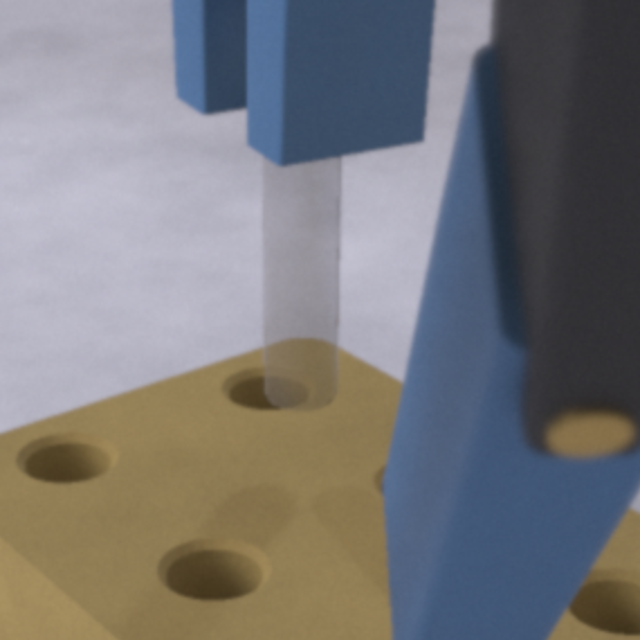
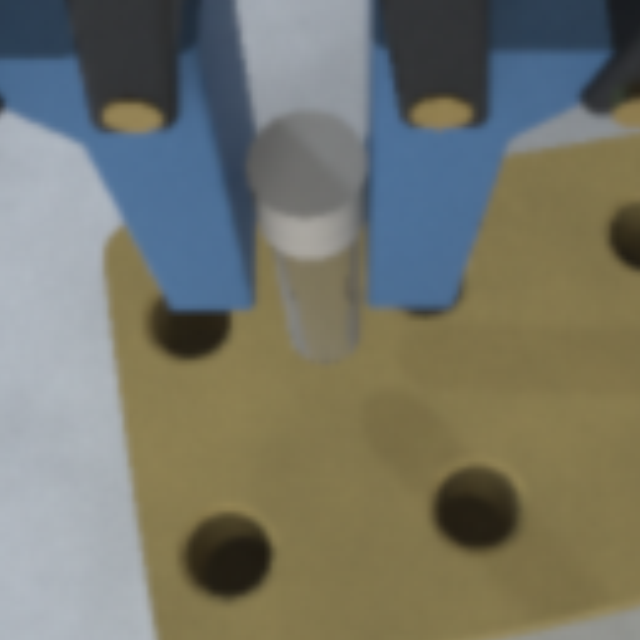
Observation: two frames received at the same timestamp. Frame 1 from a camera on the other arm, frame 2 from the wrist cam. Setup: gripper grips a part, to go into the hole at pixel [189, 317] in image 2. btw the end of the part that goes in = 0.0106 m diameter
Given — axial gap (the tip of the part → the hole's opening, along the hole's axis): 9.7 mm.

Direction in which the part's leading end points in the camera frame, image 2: [-0.01, 0.41, 0.91]
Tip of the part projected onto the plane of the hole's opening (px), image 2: (327, 351)
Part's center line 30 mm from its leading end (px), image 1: (301, 198)
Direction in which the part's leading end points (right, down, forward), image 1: [0.02, 0.84, 0.54]
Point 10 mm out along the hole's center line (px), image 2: (181, 295)
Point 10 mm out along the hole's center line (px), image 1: (269, 330)
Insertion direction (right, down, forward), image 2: [-0.02, 0.42, 0.91]
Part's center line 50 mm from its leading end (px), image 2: (308, 183)
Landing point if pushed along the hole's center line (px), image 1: (300, 454)
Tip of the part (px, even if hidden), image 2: (325, 331)

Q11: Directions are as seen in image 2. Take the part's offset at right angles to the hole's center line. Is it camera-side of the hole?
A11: Yes.

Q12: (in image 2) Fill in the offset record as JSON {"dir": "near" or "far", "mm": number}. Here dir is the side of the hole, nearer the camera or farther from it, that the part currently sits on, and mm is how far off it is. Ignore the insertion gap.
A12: {"dir": "near", "mm": 10.8}
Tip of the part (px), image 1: (300, 396)
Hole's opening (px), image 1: (269, 387)

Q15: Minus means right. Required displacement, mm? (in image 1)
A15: 4.9 mm

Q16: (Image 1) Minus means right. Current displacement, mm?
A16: -4.9 mm

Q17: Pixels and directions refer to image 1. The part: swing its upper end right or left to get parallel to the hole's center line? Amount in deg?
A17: Right, 1°
